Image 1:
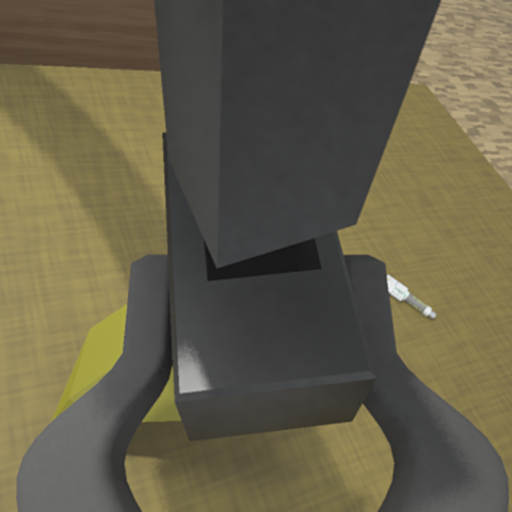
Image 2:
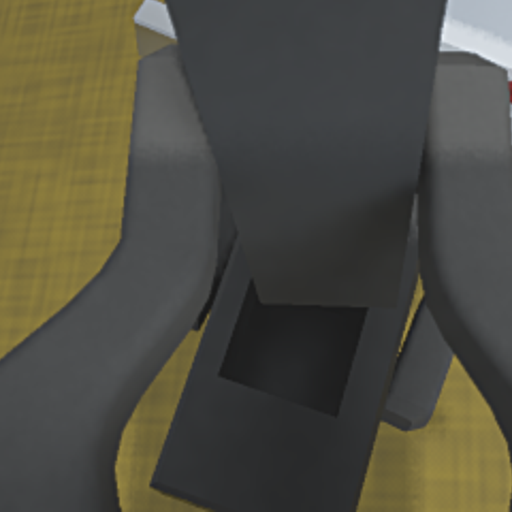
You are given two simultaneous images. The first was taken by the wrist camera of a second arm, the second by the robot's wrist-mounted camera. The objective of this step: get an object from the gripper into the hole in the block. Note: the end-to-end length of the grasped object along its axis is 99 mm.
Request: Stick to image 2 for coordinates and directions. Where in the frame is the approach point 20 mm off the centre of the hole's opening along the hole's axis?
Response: (299, 305)

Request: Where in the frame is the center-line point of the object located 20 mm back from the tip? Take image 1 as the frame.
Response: (275, 48)

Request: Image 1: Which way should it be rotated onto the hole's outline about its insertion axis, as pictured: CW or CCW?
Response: CW

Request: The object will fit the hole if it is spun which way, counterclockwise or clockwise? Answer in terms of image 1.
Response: clockwise

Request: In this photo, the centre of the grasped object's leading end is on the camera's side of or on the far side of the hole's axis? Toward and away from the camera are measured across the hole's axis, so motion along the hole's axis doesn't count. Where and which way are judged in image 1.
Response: Camera's side

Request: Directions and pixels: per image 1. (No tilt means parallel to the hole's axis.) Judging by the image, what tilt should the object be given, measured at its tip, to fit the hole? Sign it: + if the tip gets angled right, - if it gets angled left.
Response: 4°

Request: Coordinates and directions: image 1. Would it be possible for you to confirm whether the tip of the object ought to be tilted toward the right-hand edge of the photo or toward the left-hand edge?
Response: It ought to be tilted toward the right-hand edge.

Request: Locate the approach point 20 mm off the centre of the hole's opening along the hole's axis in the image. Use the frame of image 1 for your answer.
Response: (259, 136)

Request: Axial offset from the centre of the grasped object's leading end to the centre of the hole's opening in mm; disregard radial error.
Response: 19.3 mm

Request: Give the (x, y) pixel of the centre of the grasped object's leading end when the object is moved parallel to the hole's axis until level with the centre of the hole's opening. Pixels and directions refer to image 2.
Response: (323, 276)

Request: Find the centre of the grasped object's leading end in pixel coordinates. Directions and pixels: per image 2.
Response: (330, 241)

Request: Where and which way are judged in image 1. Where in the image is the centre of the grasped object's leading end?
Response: (258, 195)

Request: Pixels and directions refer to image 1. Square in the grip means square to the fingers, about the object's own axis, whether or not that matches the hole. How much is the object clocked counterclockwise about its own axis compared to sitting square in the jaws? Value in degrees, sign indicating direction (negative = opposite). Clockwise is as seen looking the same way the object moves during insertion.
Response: -1

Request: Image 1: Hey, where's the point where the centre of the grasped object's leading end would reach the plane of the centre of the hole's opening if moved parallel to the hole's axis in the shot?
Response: (256, 278)

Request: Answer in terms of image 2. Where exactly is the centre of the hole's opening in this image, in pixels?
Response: (296, 335)

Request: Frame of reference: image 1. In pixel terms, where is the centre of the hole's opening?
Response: (257, 228)

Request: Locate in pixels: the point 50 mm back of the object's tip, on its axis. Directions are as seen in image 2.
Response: (320, 80)

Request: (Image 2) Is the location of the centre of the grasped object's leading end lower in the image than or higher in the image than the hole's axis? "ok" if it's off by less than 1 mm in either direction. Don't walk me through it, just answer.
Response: Higher

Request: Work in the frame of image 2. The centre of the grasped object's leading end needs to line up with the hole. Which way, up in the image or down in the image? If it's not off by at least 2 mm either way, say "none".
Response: Down
